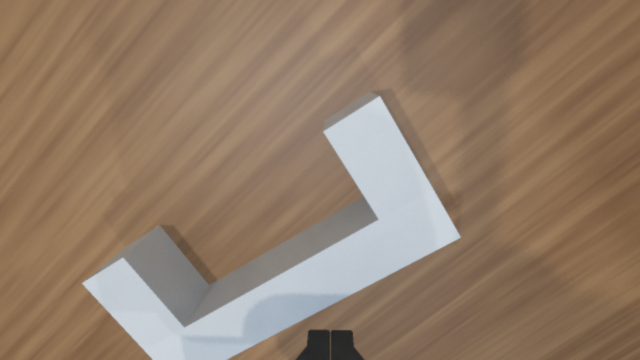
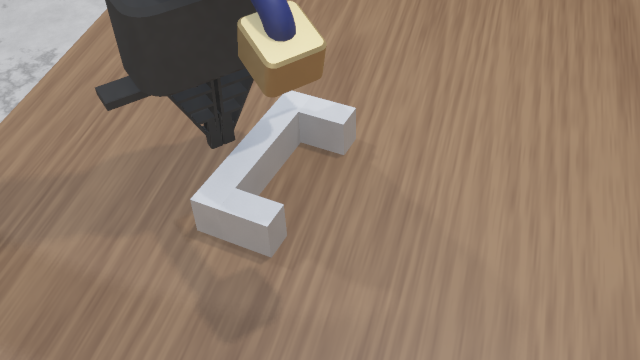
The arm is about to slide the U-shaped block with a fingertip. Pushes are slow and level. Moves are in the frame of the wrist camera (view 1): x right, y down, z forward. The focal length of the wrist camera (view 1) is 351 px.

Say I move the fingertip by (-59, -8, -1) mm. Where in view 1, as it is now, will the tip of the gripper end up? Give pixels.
(180, 317)

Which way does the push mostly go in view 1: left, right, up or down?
left

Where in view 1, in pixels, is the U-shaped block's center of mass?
(281, 257)

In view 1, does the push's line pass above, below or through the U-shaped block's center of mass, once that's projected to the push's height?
Below it

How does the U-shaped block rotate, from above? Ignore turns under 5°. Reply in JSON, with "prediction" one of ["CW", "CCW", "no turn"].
{"prediction": "CW"}
